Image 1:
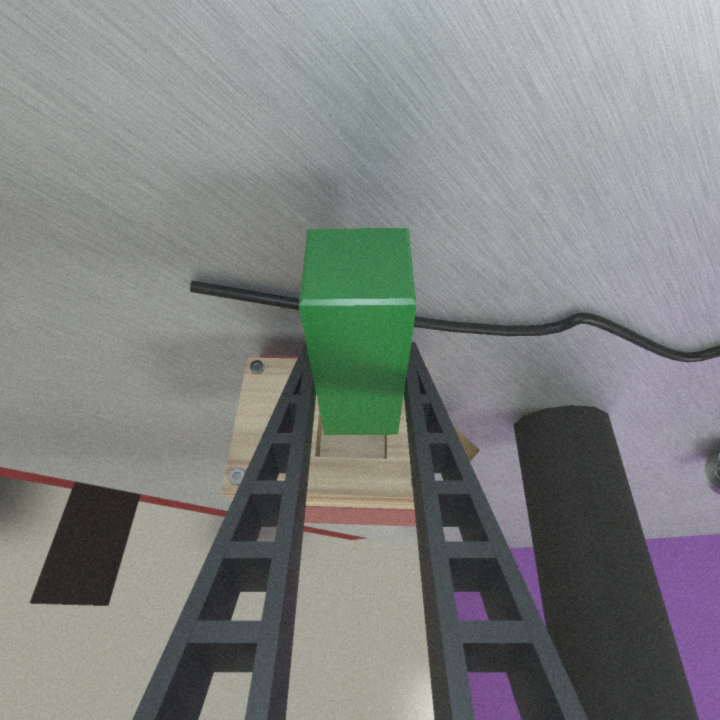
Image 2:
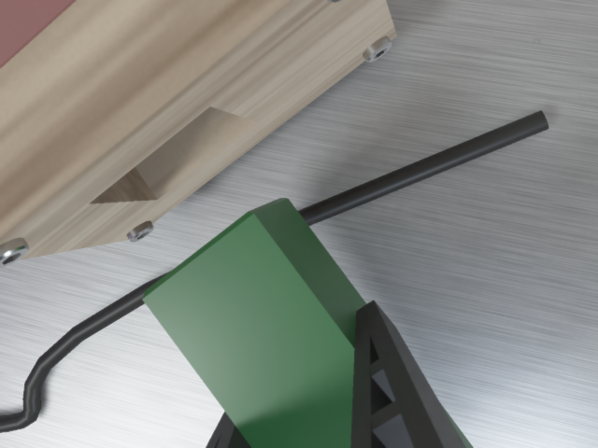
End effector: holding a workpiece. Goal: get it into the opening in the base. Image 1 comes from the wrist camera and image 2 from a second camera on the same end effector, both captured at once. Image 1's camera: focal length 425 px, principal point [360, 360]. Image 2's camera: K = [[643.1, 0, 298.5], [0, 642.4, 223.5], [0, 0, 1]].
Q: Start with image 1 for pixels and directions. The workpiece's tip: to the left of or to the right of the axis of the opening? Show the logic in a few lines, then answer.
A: Tip at [361, 403], opening at [352, 424]
Gap along the axis ≈ 17.2 mm
Pushed straight in, it lands at [361, 421]
Its miss has a component of 8.8 px right
Scale that way ≈ 2.39 px/mm
Offset = 8.8 / 2.39 = 3.7 mm
=> right
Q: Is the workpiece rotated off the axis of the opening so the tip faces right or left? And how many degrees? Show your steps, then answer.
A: Tip at [361, 403]
50 mm back along its center line: [359, 319]
If it were straight, that would be at [361, 329]
The difference has a component of 2.2 px left
At about 3.5 px/mm, that's 2.2 / 3.5 = 0.6 mm
Its tail end leans asin(0.6 / 50) = 1° that way, so its tip points right
=> 1 degree right
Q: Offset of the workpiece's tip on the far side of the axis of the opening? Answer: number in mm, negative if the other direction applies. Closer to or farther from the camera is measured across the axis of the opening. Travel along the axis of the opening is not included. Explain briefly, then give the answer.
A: Image 1: tip at [361, 403], opening at [352, 424]
Image 2: tip at [217, 240], opening at [180, 159]
Let g be the gap along the axis, d the offset away from image 1's camera, and s the offset to the right in image 1
s ≈ 3.7 mm
In image 1 it looks 7.6 mm out along the axis: 0.38 g + 0.93 d - 0.03 s = 7.6
In image 2 it looks 17.3 mm out along the axis: 0.97 g + 0.24 d + 0.09 s = 17.3
Solving: g = 17.2 mm, d = 1.3 mm
=> +1.3
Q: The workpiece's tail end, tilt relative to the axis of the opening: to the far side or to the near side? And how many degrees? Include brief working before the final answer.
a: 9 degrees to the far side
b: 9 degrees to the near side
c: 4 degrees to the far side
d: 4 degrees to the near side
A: If it were straight, the workpiece would be seen about 25° from end-on
It's seen about 29° from end-on
Its tail end leans 29 - 25 = 4° to the far side, so its tip points to the near side
=> c
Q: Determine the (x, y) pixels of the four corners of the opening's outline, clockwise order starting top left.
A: [320, 392], [386, 394], [386, 458], [314, 456]
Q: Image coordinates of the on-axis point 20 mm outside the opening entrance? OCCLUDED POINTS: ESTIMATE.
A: [351, 403]
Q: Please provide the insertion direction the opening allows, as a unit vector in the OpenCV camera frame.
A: [0.00, 0.51, 0.86]
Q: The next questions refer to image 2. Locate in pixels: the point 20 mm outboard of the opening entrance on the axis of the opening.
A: [237, 242]
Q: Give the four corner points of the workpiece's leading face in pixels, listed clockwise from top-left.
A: [145, 290], [247, 211], [280, 197], [194, 264]
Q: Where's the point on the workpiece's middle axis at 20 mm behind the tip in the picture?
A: [277, 321]
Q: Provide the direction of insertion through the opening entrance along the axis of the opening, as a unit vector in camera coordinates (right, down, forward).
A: [-0.57, -0.82, 0.07]
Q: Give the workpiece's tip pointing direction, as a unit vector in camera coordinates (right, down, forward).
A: [-0.60, -0.80, 0.01]
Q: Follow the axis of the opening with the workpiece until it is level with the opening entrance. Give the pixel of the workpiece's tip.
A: [169, 170]
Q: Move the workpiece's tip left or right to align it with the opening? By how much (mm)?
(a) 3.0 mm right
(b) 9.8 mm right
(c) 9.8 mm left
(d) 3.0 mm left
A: a
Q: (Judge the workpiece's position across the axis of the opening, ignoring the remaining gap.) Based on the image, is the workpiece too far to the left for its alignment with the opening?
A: Yes
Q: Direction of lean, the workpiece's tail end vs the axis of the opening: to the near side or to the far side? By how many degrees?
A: 3 degrees to the far side
